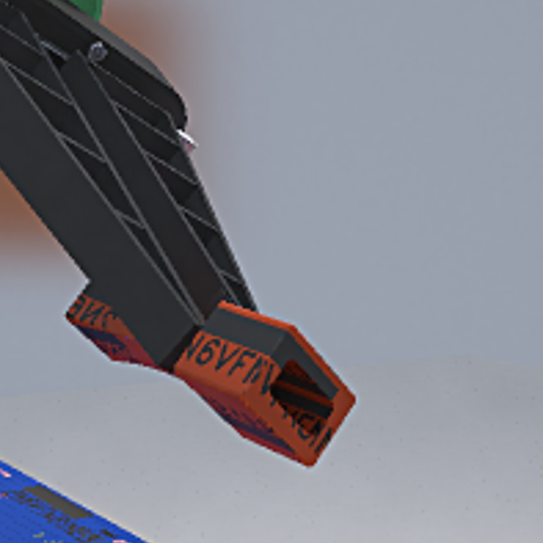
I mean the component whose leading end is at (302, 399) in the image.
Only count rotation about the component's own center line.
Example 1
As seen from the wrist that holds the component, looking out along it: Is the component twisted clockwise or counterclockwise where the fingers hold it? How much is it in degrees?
Counterclockwise, 15.2 degrees
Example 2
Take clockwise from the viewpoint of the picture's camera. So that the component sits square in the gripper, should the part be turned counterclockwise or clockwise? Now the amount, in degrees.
Counterclockwise, 15.2 degrees
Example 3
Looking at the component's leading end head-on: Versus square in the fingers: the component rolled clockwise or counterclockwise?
Clockwise
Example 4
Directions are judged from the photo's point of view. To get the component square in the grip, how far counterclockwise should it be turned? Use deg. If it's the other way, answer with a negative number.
+15.2
